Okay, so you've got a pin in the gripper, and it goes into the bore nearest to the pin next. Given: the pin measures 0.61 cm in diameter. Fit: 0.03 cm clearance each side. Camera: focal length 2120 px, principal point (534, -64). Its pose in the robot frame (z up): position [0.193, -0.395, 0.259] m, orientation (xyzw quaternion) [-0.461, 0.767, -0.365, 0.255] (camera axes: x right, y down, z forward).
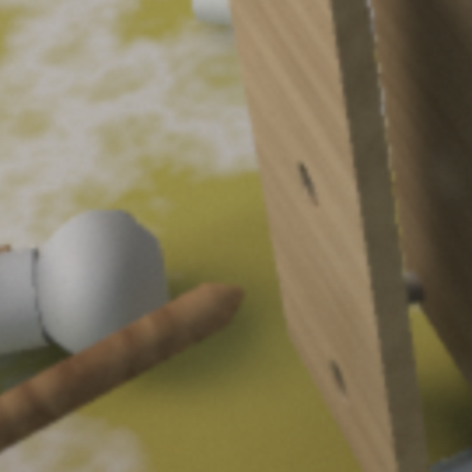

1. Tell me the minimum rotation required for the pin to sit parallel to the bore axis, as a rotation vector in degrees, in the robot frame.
[9, 0, -2]

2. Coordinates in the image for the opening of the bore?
(307, 186)

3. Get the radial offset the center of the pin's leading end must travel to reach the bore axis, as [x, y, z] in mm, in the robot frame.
[12.3, 0.0, 1.1]

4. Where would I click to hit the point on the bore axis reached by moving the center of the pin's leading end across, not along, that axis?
(208, 223)

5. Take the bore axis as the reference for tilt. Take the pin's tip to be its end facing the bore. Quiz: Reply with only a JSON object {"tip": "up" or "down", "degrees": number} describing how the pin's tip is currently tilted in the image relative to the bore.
{"tip": "up", "degrees": 8}

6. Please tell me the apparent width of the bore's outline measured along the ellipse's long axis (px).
50

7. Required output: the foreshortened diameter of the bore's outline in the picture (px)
10

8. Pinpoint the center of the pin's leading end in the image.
(242, 290)

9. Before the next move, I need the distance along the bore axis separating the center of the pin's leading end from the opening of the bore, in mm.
13.8

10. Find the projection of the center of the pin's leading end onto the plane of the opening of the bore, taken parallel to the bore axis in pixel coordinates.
(344, 251)

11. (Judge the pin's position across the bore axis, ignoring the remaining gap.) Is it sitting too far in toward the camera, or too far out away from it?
Too far in toward the camera

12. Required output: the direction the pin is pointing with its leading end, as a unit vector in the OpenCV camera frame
[0.85, -0.45, 0.26]

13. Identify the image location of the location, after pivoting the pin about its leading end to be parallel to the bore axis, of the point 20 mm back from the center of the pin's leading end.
(89, 349)
